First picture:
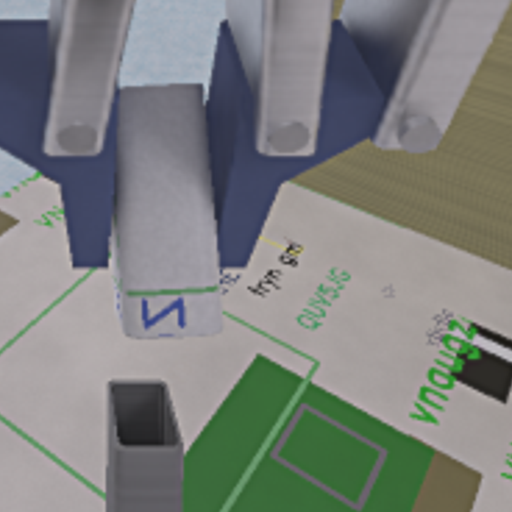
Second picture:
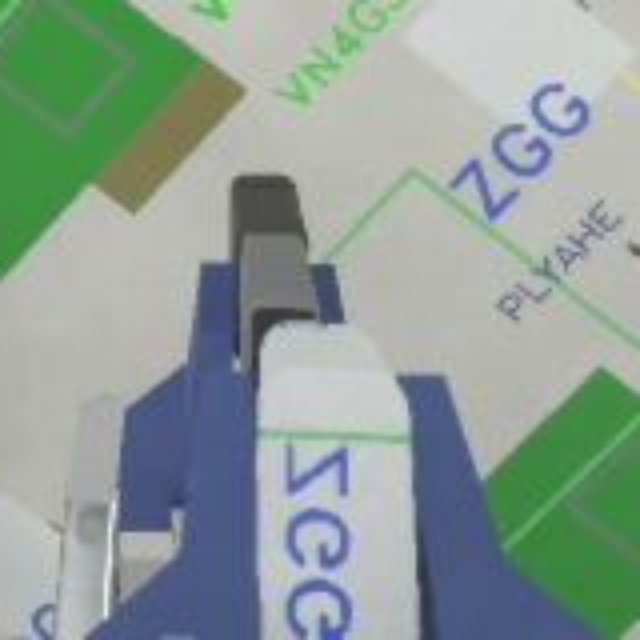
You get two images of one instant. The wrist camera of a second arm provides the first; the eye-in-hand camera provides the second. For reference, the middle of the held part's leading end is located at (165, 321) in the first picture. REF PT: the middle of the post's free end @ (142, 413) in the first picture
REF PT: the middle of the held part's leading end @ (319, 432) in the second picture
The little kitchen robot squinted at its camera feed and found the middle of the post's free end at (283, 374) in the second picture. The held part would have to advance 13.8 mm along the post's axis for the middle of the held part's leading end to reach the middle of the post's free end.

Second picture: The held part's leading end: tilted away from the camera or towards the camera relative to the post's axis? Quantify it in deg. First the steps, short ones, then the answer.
If it were straight, the held part would be seen about 26° from end-on
It's seen about 11° from end-on
Its tail end leans 26 - 11 = 15° towards the camera, so its leading end points away from the camera
Answer: 15° away
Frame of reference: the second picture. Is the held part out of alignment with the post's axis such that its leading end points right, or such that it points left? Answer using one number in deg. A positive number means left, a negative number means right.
0
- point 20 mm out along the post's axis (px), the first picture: (144, 279)
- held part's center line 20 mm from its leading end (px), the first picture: (155, 178)
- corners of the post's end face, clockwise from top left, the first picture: (106, 380), (166, 380), (185, 451), (115, 451)
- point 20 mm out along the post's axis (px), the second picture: (296, 463)
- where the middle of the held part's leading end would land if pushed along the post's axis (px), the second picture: (307, 374)
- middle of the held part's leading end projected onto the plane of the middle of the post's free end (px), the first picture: (164, 412)
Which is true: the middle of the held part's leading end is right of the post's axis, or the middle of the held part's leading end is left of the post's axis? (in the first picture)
right
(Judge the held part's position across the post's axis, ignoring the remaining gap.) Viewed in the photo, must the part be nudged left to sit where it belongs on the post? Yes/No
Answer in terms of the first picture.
Yes
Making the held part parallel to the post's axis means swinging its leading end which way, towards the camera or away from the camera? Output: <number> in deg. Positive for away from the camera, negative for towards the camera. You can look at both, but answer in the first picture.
15
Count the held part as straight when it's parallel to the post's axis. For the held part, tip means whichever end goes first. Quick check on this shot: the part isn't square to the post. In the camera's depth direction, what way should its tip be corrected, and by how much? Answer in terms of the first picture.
Away from the camera, 15°
